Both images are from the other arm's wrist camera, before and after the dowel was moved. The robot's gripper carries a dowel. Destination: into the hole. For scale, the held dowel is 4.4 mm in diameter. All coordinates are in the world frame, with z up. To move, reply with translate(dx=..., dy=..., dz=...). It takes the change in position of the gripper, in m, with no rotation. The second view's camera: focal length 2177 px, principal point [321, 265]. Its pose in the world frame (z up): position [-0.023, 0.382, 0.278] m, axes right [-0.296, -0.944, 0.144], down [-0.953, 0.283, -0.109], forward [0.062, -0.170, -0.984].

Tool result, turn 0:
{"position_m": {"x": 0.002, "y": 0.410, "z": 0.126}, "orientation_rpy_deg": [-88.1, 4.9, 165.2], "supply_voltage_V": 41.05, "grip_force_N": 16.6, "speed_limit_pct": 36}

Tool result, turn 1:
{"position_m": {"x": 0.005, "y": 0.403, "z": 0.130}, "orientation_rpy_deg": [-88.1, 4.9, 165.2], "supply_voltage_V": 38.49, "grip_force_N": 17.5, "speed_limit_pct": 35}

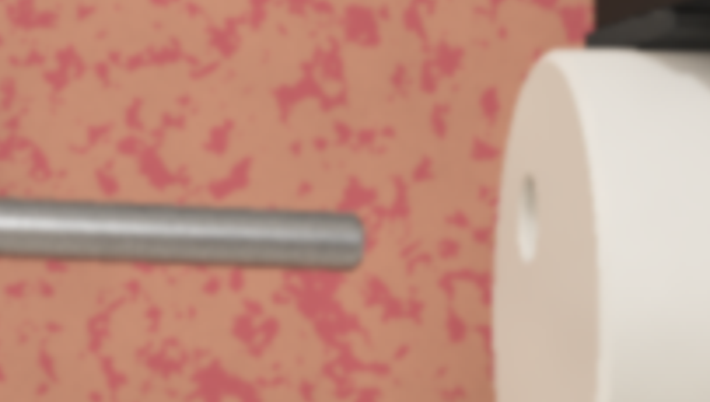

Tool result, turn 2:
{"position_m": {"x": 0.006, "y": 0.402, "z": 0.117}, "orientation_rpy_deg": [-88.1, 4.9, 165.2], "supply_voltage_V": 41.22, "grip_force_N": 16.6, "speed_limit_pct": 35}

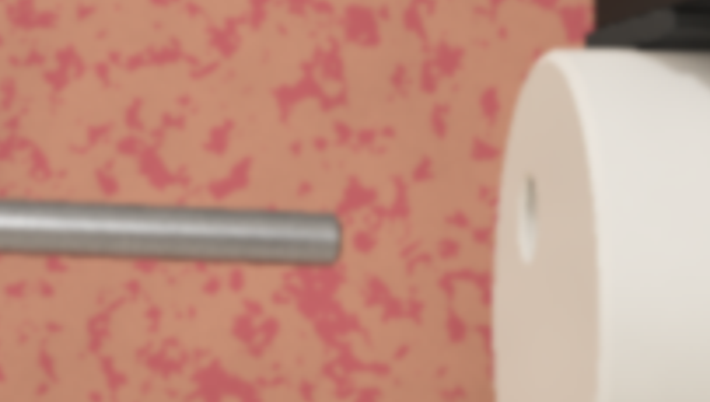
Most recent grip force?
16.6 N
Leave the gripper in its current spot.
translate(dx=0.000, dy=0.000, dz=0.000)
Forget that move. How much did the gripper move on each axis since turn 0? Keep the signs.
{"x": 0.004, "y": -0.008, "z": -0.009}
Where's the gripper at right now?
{"x": 0.006, "y": 0.402, "z": 0.117}
